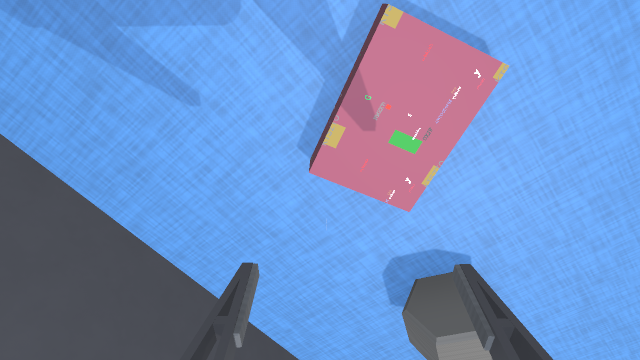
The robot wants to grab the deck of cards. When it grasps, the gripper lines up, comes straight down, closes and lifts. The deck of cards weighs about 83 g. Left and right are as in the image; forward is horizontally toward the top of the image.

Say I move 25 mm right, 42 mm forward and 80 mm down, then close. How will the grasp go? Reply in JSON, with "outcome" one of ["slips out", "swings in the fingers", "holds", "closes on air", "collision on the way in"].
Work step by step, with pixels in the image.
Open fingertips: (327, 101) and (467, 100)
Their height above the table: 7 mm
Way in: a finger hits the deck of cards at (479, 100).
Answer: {"outcome": "collision on the way in"}

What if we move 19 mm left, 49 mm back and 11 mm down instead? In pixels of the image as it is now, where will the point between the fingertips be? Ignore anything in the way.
(307, 330)

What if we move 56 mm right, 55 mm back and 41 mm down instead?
(444, 291)

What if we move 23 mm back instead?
(352, 311)
